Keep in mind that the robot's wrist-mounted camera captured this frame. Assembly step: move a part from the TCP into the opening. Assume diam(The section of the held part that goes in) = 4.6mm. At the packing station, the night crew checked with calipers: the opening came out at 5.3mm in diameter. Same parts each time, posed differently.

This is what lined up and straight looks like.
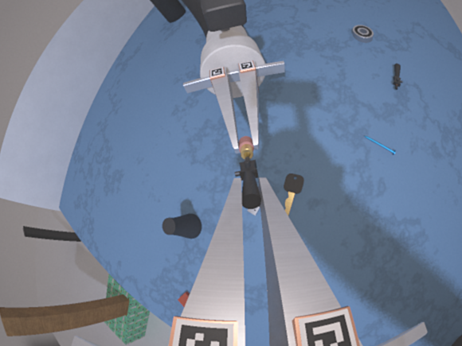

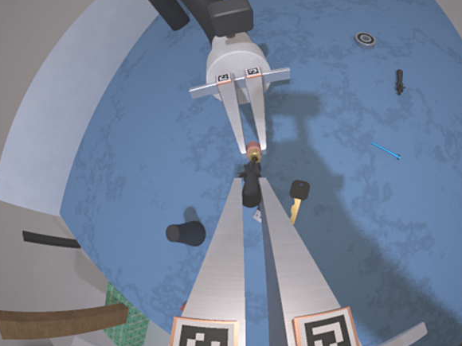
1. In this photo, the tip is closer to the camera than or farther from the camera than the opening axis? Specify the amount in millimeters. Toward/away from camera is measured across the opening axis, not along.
1 mm farther
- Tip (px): (252, 162)
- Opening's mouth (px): (255, 159)
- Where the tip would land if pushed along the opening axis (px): (252, 160)
